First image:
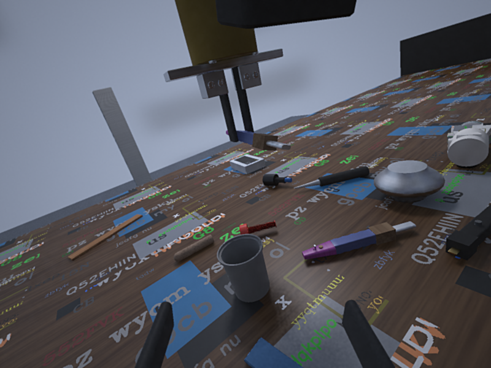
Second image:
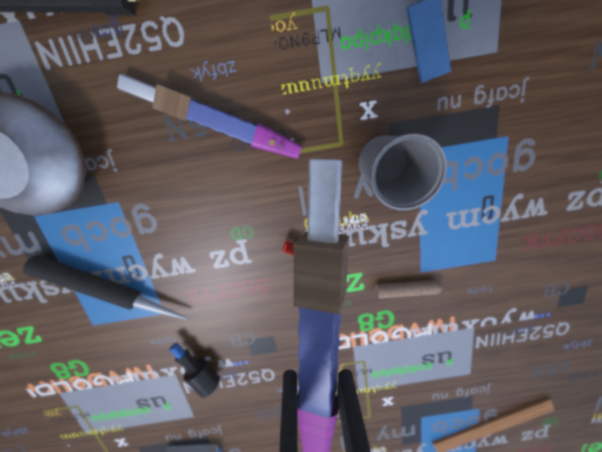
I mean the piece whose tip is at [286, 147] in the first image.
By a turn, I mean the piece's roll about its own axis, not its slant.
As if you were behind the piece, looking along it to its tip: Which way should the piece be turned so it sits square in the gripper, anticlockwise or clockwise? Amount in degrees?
clockwise, 19°
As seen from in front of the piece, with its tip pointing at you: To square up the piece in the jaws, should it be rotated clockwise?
no
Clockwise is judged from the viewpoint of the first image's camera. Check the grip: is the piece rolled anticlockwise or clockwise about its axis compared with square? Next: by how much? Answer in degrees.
clockwise, 19°
